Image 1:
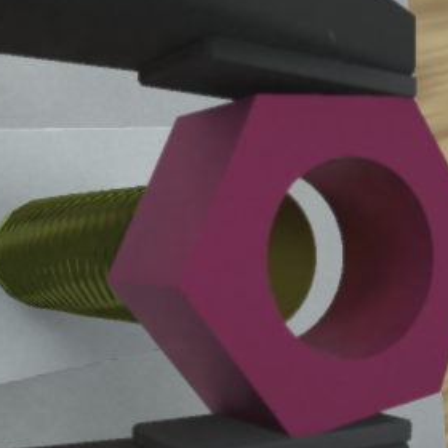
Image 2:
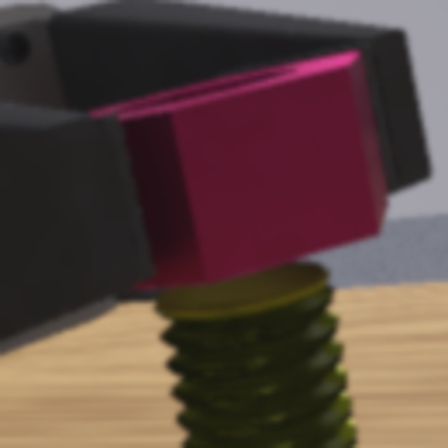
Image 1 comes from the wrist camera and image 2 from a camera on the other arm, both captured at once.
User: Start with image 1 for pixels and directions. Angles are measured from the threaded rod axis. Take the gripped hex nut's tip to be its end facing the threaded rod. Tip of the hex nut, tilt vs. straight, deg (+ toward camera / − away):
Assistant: -3°

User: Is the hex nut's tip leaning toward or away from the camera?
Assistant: It's leaning away from the camera.

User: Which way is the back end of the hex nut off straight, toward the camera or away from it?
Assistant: Toward the camera, by 3°.
